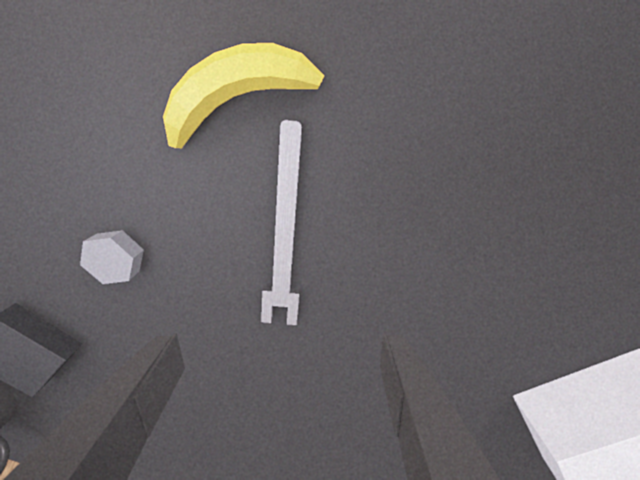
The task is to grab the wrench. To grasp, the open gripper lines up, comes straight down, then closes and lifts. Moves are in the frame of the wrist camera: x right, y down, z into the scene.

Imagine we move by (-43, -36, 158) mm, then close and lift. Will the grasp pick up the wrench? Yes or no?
Yes

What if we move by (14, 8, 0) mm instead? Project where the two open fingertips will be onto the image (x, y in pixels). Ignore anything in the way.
(216, 372) and (416, 371)

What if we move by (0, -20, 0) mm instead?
(181, 298) and (381, 297)

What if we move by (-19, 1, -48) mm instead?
(9, 429) and (341, 428)
